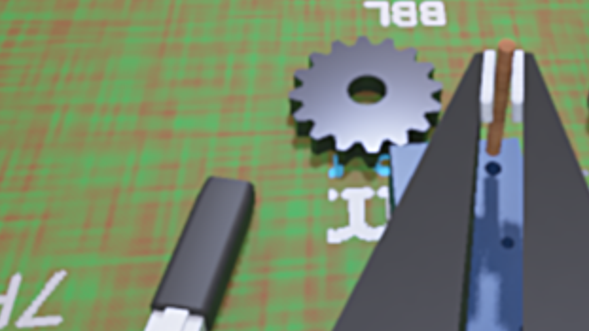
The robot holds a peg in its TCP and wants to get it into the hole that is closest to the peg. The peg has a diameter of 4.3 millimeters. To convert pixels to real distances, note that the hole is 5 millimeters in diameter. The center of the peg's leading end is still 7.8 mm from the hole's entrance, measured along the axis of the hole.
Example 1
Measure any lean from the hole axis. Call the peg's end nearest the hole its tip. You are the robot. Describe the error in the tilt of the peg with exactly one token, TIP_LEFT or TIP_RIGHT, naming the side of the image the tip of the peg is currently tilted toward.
TIP_RIGHT

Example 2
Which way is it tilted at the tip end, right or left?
right

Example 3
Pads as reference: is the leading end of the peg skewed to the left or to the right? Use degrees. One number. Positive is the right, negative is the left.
-6
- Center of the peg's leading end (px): (493, 150)
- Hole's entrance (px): (493, 168)
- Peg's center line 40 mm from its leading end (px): (506, 47)
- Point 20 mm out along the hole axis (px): (502, 122)
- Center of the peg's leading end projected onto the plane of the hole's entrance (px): (489, 167)
